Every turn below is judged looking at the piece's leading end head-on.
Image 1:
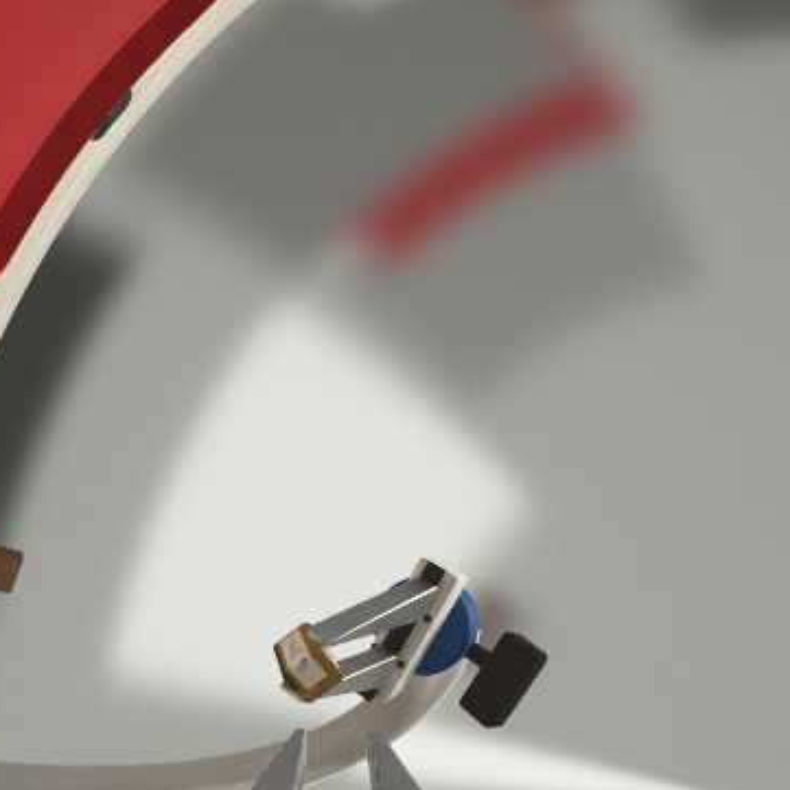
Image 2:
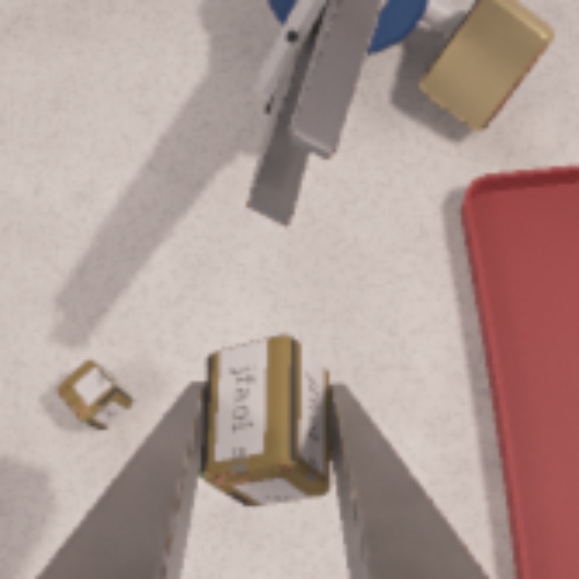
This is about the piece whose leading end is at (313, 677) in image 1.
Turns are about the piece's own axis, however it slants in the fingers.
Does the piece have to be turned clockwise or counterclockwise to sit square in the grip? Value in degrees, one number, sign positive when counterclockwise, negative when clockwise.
29

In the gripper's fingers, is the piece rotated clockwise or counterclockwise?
Clockwise

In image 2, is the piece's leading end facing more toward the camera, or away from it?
Away
